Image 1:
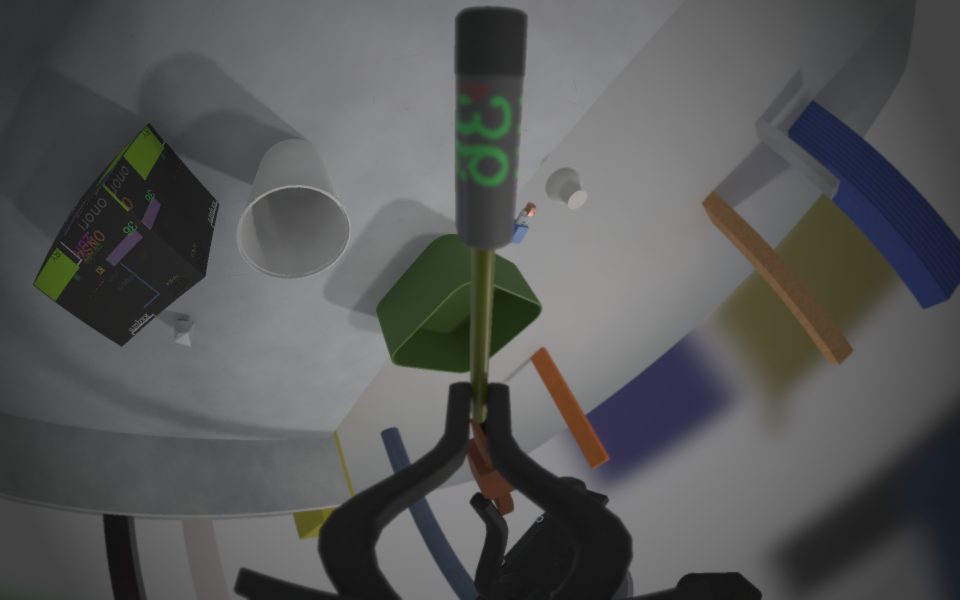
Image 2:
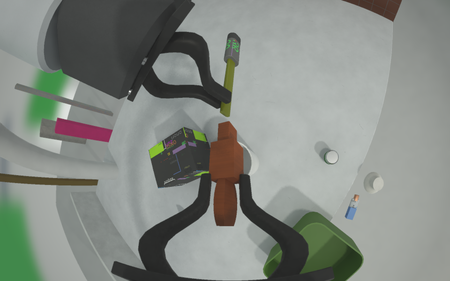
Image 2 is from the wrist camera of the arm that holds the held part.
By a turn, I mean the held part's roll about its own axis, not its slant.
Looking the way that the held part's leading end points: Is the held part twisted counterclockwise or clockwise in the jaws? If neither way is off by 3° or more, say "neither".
counterclockwise
